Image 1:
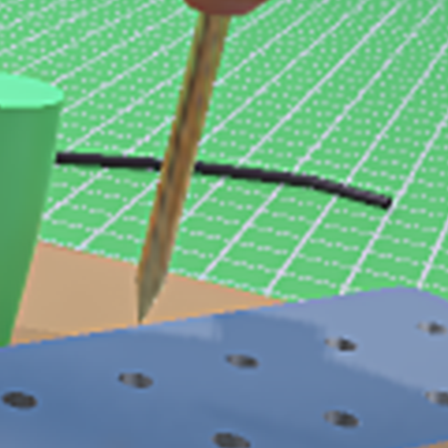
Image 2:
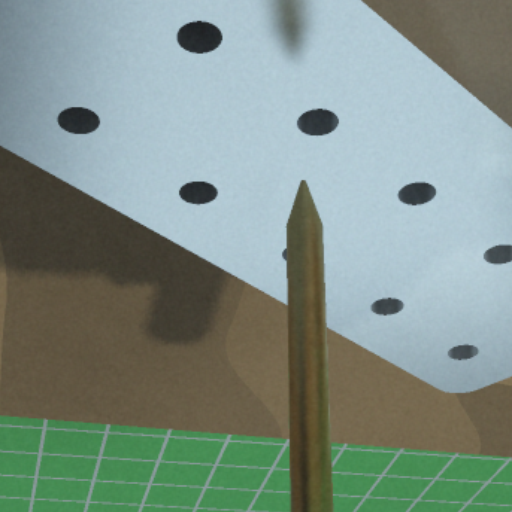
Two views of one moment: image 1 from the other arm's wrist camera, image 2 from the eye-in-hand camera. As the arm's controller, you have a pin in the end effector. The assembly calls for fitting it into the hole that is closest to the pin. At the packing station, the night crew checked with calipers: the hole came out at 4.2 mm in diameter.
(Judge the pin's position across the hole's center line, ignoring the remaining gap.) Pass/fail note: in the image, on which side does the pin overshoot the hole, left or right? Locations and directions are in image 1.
Left
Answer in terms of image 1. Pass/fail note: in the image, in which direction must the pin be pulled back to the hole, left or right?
Right
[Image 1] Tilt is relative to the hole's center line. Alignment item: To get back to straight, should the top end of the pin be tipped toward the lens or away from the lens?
The top end should be tipped 2° away from the lens.
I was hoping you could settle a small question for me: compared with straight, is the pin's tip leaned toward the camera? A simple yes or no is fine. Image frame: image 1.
No
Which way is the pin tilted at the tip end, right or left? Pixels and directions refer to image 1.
Left
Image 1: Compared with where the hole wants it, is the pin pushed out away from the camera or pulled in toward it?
Pulled in
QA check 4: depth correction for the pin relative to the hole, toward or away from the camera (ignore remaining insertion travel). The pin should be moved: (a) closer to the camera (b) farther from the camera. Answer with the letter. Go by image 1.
b
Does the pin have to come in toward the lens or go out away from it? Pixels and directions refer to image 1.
out
